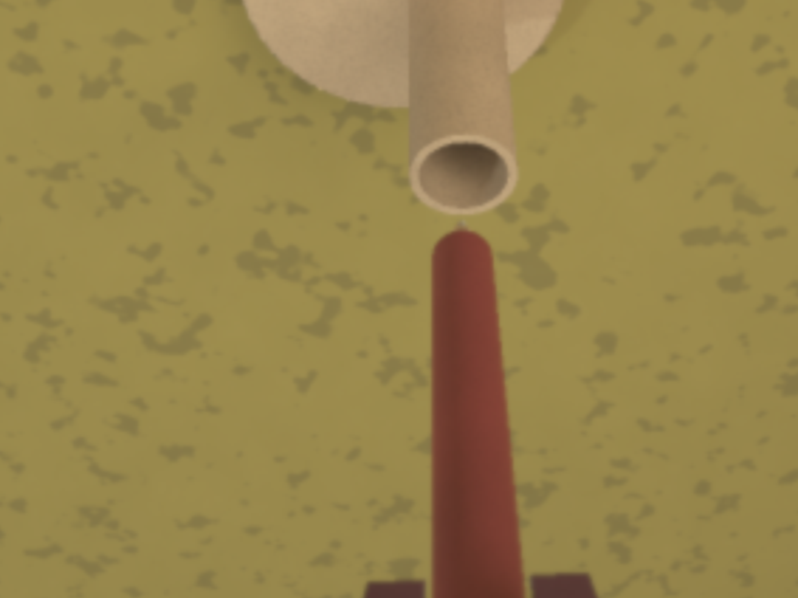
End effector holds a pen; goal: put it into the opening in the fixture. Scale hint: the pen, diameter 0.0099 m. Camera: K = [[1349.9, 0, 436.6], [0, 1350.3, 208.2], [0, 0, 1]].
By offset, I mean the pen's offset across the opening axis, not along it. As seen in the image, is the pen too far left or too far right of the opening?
Too far left
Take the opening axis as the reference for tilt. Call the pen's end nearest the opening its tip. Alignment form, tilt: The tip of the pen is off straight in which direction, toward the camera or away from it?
The tip is off straight by 21° away from the camera.
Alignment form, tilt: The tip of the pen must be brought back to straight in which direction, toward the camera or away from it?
The tip must be brought back 21° toward the camera.
